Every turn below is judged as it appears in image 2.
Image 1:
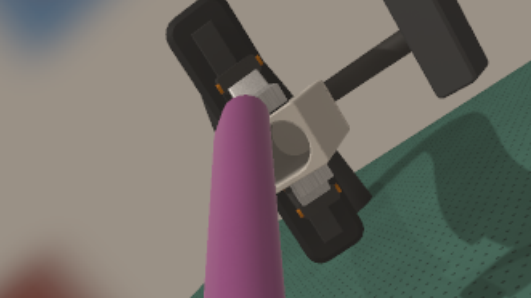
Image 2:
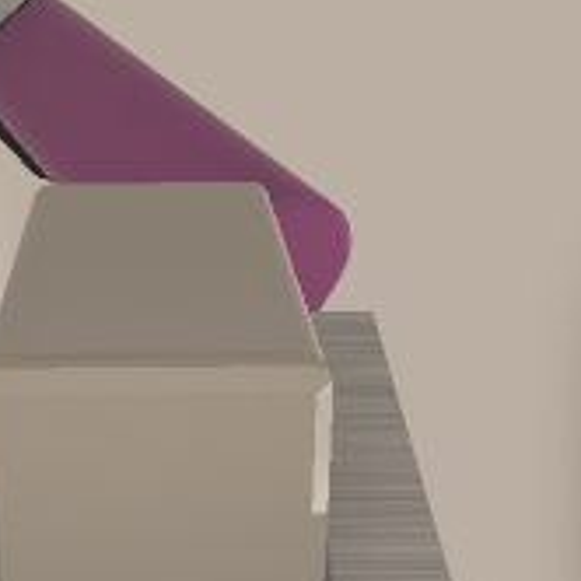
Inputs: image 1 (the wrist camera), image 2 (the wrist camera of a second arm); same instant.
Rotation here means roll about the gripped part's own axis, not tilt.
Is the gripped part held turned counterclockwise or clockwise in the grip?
counterclockwise
